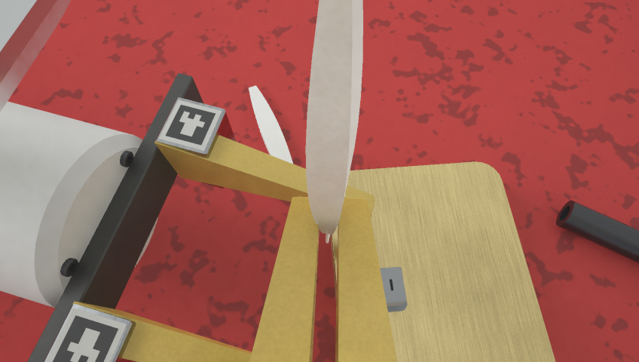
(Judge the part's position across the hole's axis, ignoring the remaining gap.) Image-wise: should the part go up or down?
Down

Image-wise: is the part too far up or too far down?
Too far up

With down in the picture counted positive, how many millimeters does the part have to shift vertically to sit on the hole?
4.2 mm

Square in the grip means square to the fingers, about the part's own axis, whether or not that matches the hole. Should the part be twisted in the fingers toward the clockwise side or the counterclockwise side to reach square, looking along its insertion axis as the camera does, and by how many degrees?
the counterclockwise side, 10 degrees

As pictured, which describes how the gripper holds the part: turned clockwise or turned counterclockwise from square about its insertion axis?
It's held turned clockwise from square.

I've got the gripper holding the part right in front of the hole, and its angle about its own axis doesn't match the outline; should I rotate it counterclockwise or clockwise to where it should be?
Rotate it 16° counterclockwise.

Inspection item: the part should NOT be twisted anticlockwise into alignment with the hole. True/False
False

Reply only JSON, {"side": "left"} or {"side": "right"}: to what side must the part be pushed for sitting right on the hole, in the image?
{"side": "right"}
